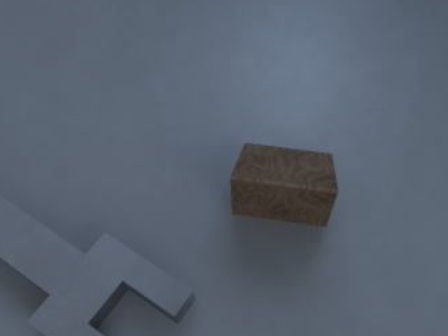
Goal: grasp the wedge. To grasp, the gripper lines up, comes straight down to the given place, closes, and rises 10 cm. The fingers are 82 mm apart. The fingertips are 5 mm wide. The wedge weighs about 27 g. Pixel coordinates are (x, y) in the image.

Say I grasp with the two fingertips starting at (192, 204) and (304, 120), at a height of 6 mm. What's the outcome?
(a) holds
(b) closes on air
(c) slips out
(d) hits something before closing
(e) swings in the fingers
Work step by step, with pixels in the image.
Way in: clear.
The fingers overlap it by 16 mm from their tips.
They meet a corner or a slope.
That's too steep for friction to hold.
Answer: c
